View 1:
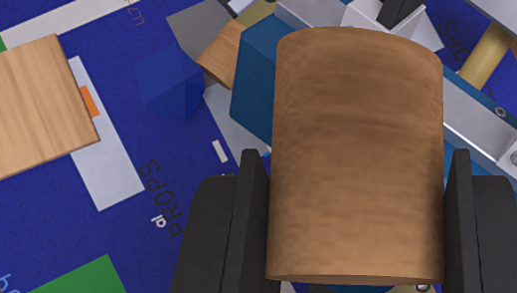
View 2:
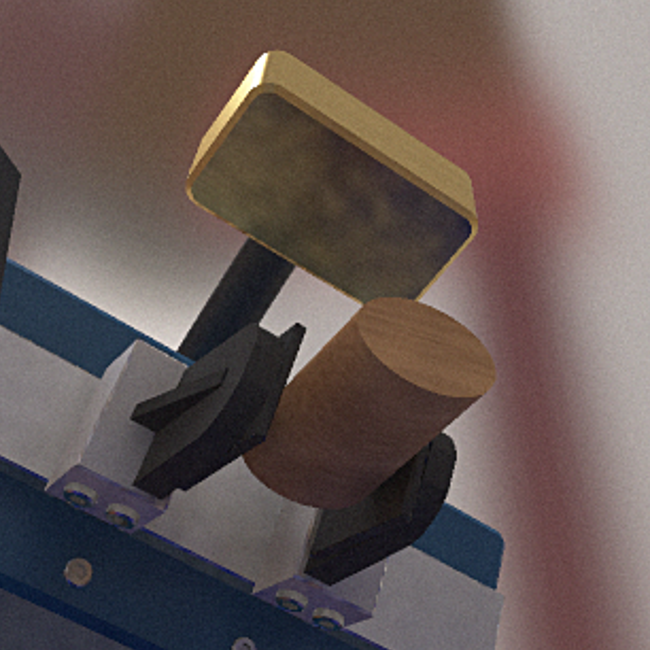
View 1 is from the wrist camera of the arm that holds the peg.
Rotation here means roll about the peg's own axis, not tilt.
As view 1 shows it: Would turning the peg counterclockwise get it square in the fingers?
Yes
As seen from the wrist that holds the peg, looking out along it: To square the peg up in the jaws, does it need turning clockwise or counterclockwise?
Counterclockwise
